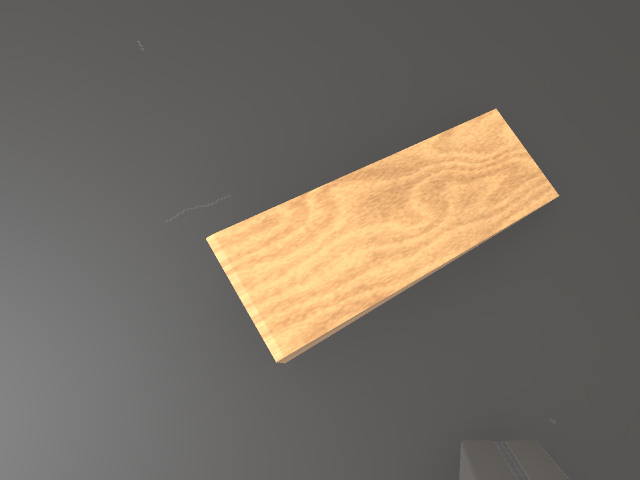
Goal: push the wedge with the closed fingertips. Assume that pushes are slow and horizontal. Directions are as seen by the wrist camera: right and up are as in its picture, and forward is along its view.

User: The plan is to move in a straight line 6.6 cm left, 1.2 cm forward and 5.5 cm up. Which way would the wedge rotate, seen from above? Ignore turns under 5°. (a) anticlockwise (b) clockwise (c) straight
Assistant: b
